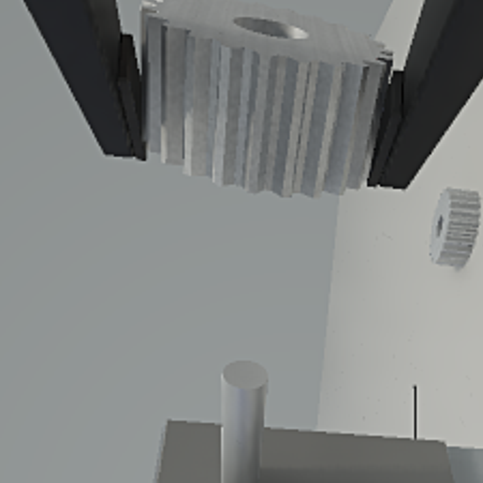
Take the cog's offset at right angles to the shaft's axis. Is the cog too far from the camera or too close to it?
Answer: Too close to the camera, by 13.3 mm.

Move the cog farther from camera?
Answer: Yes

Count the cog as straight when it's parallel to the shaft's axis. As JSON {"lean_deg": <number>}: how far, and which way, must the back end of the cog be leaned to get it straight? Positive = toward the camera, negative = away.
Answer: {"lean_deg": 5}

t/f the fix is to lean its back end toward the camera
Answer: true

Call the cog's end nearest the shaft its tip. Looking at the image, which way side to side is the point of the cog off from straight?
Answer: Left

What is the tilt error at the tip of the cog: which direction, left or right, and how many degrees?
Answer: Left, 3°
